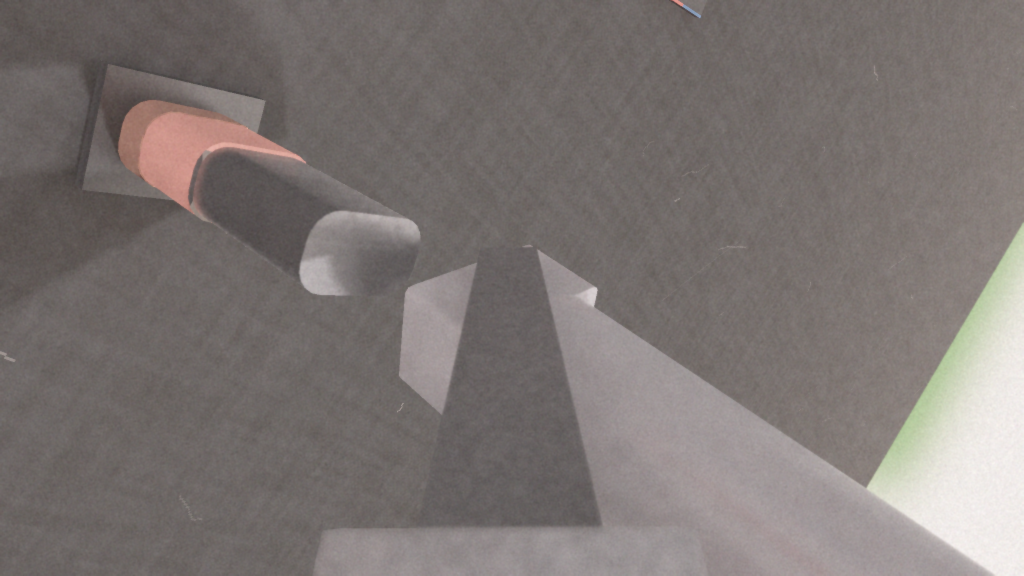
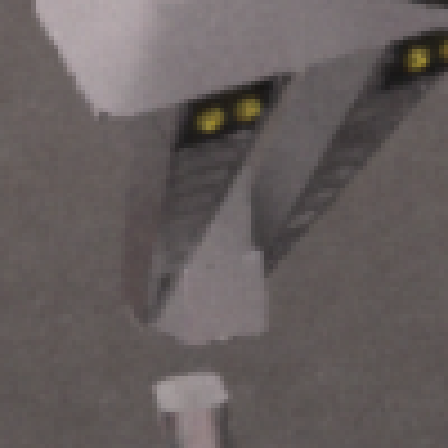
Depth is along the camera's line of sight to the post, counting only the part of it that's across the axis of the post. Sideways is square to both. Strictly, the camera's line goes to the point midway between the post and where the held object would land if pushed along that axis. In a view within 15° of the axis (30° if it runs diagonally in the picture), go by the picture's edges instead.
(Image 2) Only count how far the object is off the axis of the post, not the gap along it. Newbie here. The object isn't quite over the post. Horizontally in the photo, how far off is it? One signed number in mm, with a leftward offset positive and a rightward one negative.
-3.9 mm
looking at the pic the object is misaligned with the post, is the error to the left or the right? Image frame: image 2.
to the right
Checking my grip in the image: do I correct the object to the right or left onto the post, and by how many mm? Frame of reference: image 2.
Left, 3.9 mm
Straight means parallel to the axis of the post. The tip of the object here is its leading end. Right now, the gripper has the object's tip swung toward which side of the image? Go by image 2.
Left
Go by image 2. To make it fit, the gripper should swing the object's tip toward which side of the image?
Right
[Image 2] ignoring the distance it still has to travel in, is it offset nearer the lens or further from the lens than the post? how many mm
further from the lens, 17.2 mm
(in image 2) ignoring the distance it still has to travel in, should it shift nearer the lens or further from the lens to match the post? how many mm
nearer the lens, 17.2 mm
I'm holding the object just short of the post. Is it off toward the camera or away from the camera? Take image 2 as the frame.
It's off away from the camera.
